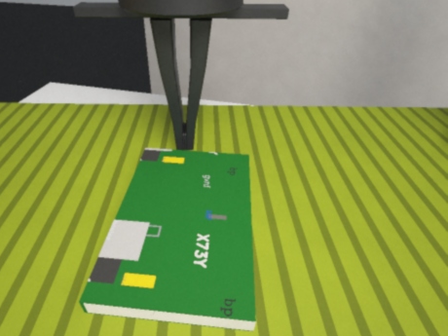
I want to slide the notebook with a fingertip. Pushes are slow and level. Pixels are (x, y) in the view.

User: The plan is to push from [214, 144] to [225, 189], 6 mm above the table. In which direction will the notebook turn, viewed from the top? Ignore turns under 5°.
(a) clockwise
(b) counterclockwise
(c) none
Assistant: a
